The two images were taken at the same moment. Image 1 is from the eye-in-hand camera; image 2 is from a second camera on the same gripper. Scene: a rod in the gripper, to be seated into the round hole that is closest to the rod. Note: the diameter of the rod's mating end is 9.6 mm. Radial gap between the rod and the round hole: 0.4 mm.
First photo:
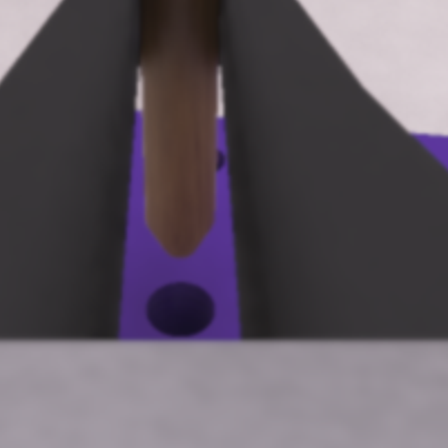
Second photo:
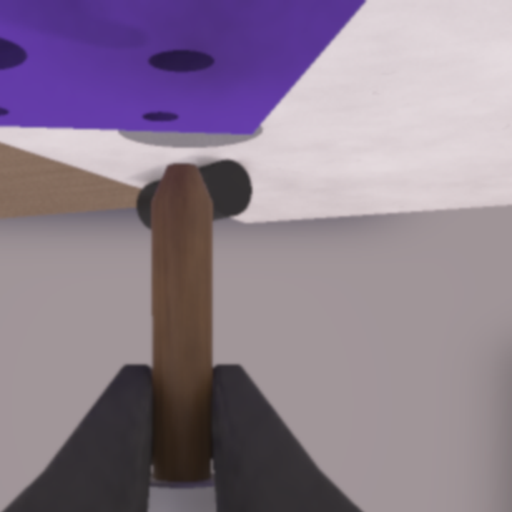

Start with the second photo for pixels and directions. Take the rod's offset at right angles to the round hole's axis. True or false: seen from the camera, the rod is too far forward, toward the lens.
True

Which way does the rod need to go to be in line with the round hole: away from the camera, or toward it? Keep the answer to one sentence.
It needs to go away from the camera.
